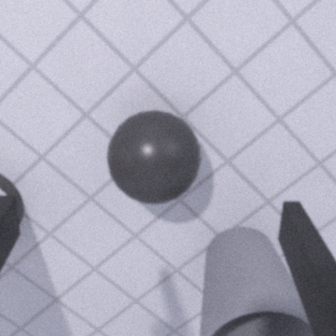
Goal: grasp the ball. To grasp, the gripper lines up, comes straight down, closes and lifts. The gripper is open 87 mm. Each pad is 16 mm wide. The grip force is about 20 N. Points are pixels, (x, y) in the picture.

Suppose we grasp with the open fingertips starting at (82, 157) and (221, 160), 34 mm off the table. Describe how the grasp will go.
It's held firmly, and lifts cleanly.
